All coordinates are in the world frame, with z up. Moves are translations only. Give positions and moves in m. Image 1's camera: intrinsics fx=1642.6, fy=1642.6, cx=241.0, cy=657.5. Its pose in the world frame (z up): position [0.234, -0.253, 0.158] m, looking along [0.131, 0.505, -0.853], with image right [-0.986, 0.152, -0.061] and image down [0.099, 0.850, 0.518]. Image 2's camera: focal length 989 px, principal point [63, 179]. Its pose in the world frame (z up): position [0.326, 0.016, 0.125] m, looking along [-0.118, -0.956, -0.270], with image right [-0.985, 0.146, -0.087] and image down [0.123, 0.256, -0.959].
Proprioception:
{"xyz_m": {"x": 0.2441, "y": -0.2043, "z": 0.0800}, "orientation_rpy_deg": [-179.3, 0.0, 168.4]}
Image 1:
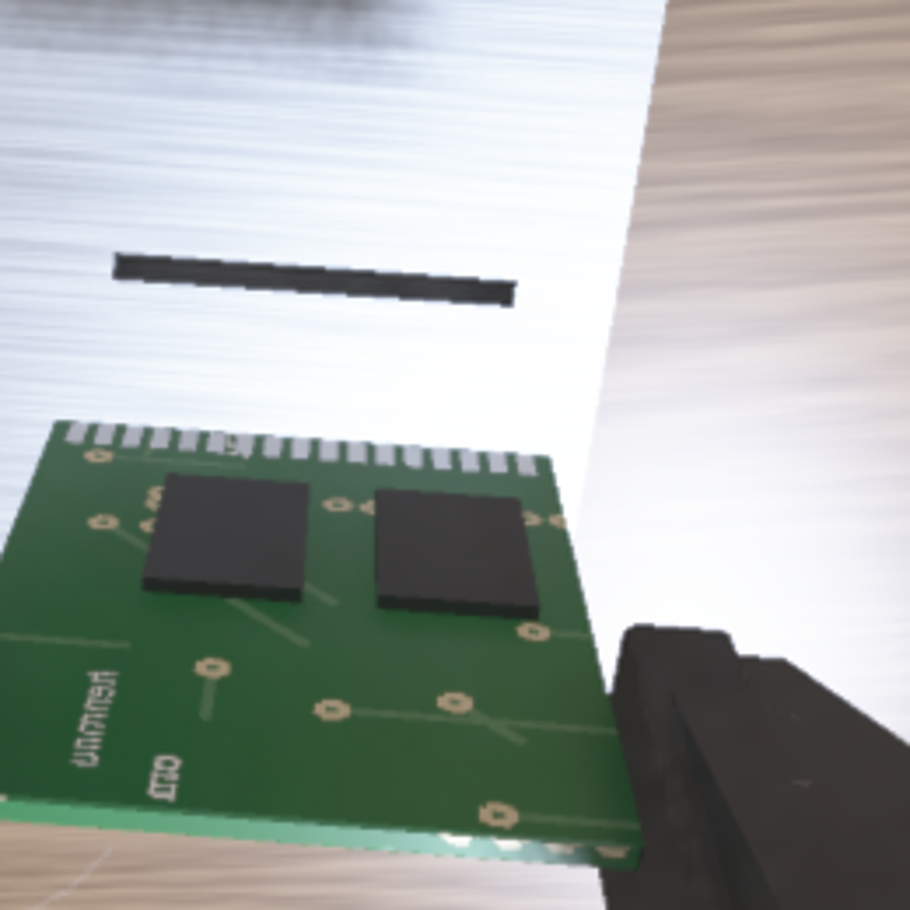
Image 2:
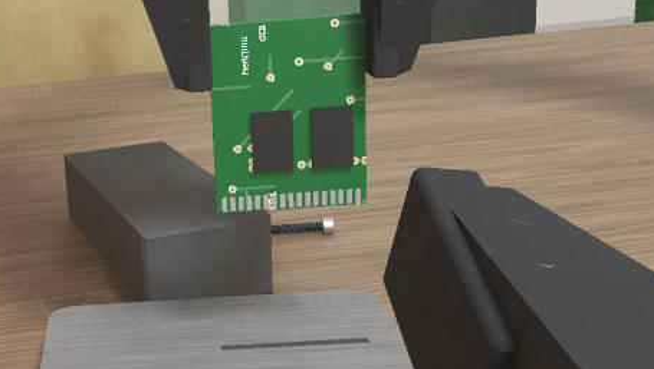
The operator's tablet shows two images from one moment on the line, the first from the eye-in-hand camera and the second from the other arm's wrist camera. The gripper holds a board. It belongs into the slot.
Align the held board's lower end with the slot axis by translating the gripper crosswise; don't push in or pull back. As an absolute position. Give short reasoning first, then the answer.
Now at {"x": 0.2441, "y": -0.2043, "z": 0.0800}
Move by {"x": -0.0001, "y": -0.0003, "z": 0.0000}
x: 0.2441 - 0.0001 = 0.2440
y: -0.2043 - 0.0003 = -0.2046
z: 0.0800 + 0.0000 = 0.0800
So: {"x": 0.2440, "y": -0.2046, "z": 0.0800}
